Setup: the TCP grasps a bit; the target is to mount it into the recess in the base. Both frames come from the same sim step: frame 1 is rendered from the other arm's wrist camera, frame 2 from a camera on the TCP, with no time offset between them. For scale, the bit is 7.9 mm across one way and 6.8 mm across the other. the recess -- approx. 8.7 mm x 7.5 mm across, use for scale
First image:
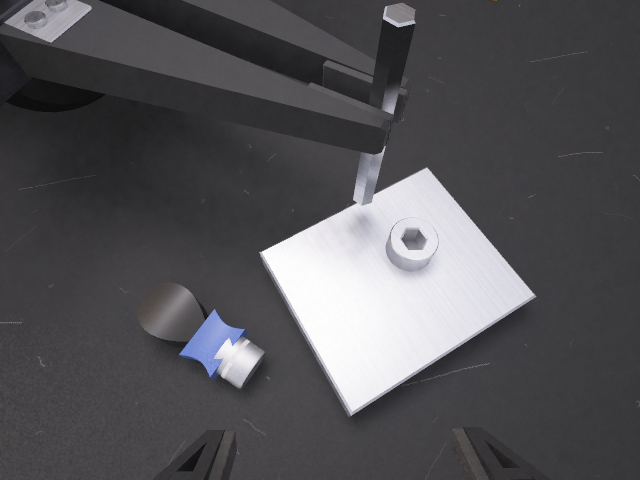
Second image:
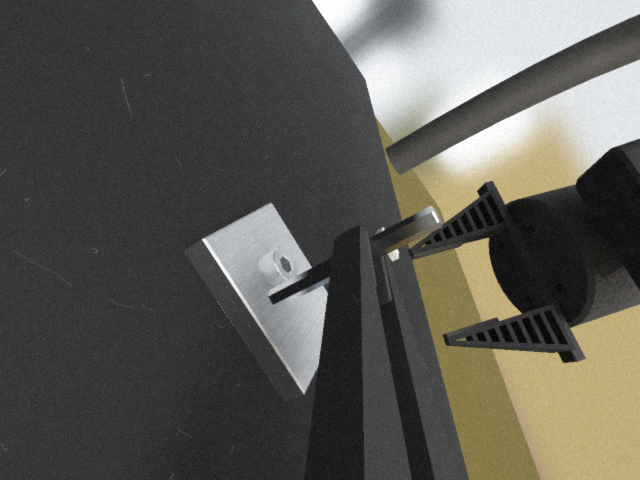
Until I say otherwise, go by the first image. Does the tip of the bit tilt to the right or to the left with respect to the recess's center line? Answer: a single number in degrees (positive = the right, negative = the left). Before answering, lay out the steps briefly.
Tip at [362, 197]
50 mm back along its center line: [384, 93]
If it were straight, that would be at [381, 94]
The difference has a component of 1.8 px to the right
At about 3.88 px/mm, that's 1.8 / 3.88 = 0.5 mm
Its tail end leans asin(0.5 / 50) = 1° that way, so its tip points to the left
So: -1
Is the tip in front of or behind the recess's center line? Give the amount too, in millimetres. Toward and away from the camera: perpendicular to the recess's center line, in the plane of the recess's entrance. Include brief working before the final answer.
The first image: tip at [362, 197], recess at [414, 238]
The second image: tip at [274, 298], recess at [286, 264]
Let g be the gap along the axis, d the offset away from the first image's camera, and s the offset to the right in the first image
s ≈ -21.8 mm
In the first image it looks 5.8 mm out along the axis: 0.48 g + 0.86 d + 0.13 s = 5.8
In the second image it looks -11.1 mm out along the axis: 0.86 g - 0.39 d + 0.34 s = -11.1
Solving: g = 0.2 mm, d = 9.9 mm
So: Behind, 9.9 mm
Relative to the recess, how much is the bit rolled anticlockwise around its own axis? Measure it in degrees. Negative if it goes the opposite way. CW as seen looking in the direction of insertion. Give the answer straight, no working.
19
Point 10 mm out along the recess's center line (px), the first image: [420, 225]
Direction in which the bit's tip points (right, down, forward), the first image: [-0.01, 0.44, 0.90]
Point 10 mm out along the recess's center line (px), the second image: [303, 255]
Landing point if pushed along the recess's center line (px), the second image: [273, 298]
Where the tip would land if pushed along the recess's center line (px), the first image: [362, 197]
